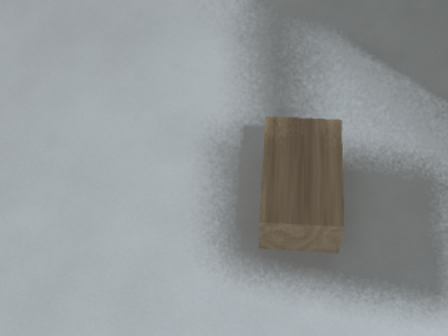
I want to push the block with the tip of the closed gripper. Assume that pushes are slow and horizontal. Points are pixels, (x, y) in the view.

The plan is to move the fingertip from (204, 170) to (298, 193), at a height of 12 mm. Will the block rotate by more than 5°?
Yes.
